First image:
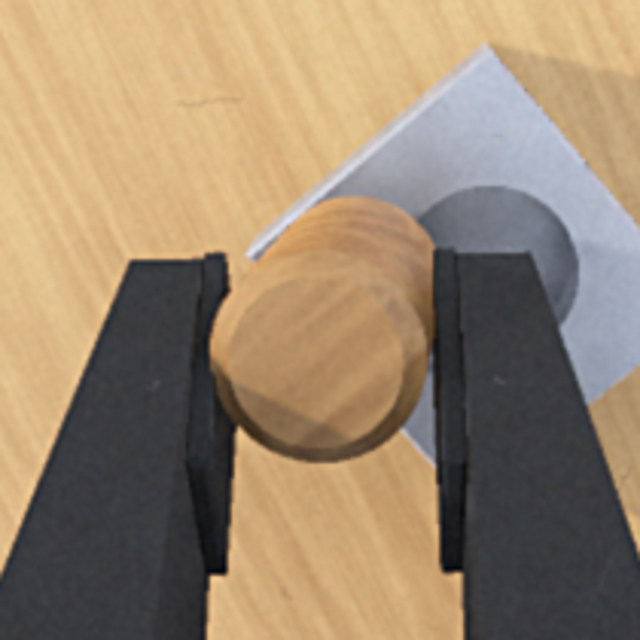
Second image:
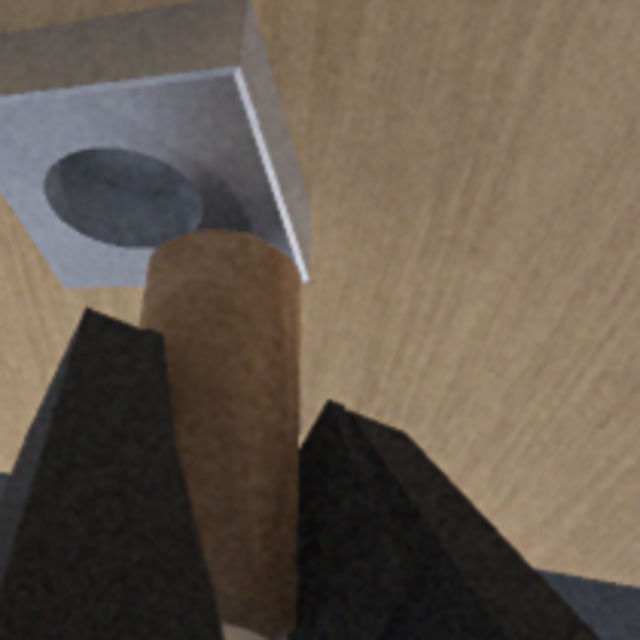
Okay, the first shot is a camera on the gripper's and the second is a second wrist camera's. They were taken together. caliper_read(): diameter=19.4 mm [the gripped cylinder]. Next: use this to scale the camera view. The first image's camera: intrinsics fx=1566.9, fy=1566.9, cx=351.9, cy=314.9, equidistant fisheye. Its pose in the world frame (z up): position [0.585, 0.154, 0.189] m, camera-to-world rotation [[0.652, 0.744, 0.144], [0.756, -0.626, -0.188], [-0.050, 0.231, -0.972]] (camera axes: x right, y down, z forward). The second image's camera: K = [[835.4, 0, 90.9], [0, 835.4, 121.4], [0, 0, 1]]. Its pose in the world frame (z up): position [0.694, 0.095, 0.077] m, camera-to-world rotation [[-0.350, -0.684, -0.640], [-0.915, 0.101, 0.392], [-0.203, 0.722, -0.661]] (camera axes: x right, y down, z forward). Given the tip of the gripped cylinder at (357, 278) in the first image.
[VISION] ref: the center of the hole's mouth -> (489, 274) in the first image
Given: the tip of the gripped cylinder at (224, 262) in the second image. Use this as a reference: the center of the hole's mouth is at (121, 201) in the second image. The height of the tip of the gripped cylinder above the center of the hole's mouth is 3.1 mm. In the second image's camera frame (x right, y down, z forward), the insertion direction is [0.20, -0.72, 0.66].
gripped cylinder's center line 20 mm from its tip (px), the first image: (339, 314)
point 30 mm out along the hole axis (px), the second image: (70, 426)
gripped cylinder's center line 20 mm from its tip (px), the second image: (211, 414)
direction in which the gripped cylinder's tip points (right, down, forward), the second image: [0.18, -0.75, 0.63]
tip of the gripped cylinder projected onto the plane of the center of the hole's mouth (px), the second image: (227, 242)
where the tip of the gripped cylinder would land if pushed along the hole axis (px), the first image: (358, 273)
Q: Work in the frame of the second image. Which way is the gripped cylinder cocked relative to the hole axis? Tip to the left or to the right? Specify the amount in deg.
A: left, 2°
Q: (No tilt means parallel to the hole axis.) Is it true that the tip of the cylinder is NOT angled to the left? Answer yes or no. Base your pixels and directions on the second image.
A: no
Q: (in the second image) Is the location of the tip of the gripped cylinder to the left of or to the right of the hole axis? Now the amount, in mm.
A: right, 14.2 mm
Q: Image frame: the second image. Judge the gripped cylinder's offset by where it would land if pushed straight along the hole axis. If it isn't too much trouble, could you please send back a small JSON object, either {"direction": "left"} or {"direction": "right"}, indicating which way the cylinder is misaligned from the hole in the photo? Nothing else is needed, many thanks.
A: {"direction": "right"}
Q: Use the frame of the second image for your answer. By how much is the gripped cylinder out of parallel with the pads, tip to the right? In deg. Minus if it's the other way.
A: -4
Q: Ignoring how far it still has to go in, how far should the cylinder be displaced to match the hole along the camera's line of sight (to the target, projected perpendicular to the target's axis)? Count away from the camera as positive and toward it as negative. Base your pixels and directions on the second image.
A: -4.7 mm
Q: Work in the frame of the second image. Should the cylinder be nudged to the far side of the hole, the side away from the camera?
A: No
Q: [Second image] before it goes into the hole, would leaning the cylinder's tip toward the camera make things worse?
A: yes
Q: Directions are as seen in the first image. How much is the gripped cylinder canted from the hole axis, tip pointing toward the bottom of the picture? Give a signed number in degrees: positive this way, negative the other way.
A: 2
